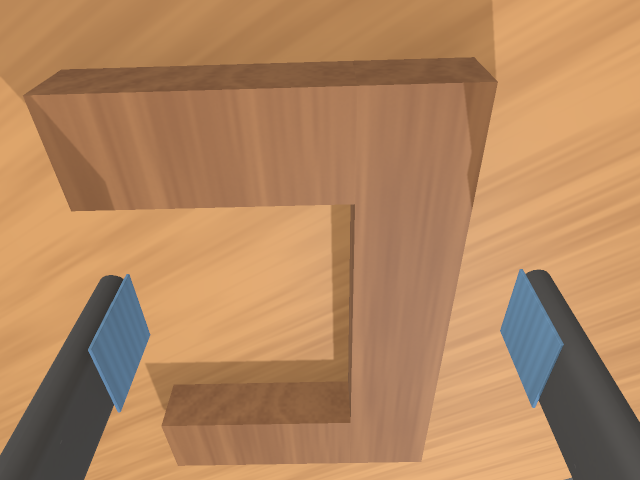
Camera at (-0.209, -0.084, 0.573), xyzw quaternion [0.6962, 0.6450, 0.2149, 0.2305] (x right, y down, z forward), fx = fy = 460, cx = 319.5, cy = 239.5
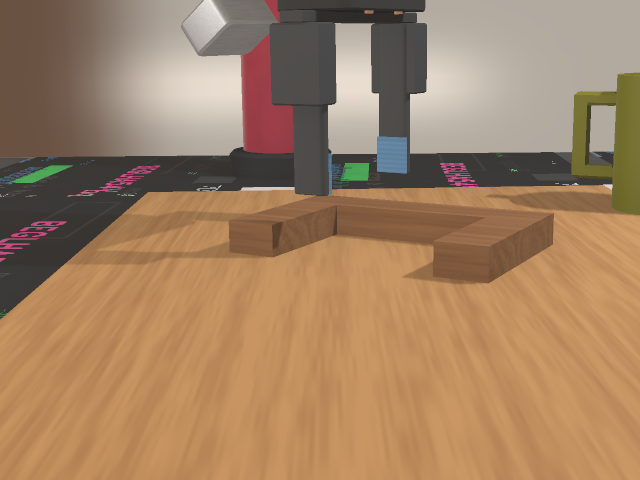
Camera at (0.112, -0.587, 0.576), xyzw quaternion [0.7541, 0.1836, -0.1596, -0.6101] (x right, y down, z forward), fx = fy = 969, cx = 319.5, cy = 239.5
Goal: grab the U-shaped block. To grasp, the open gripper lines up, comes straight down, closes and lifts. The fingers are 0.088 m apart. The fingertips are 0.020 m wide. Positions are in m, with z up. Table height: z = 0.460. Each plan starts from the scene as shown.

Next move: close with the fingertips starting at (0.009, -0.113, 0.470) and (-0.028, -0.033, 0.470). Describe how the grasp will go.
A finger catches its edge, and pushes it aside.

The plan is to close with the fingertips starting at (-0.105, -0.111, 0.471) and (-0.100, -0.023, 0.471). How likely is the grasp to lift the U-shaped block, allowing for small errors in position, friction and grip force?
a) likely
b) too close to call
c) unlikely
a

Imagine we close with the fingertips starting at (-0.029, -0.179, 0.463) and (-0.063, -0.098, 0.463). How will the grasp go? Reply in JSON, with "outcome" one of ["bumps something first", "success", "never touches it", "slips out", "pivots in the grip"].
{"outcome": "bumps something first"}

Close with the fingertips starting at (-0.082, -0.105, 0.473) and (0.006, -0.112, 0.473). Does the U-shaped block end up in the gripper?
Yes

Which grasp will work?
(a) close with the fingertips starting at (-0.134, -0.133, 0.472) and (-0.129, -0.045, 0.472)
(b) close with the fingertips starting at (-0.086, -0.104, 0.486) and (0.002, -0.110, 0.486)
(a)

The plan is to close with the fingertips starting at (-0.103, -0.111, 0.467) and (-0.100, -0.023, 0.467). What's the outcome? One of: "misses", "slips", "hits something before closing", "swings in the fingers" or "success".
success

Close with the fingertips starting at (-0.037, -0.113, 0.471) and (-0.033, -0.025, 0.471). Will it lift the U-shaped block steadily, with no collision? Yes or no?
No

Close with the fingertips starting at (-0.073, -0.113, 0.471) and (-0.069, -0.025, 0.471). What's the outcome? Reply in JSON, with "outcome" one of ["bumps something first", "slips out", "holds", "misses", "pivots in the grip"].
{"outcome": "holds"}
